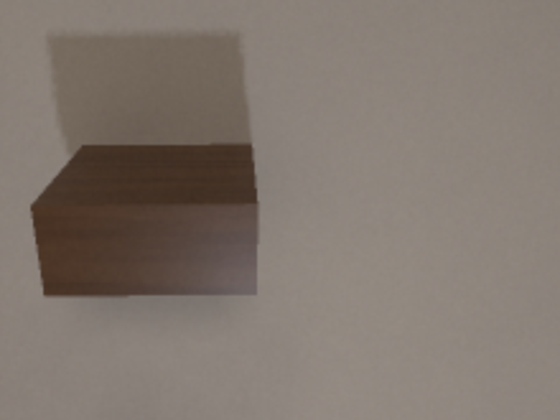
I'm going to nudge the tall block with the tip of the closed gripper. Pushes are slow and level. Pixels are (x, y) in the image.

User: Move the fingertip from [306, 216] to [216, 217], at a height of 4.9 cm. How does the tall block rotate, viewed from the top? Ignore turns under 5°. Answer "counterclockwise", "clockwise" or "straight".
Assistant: straight
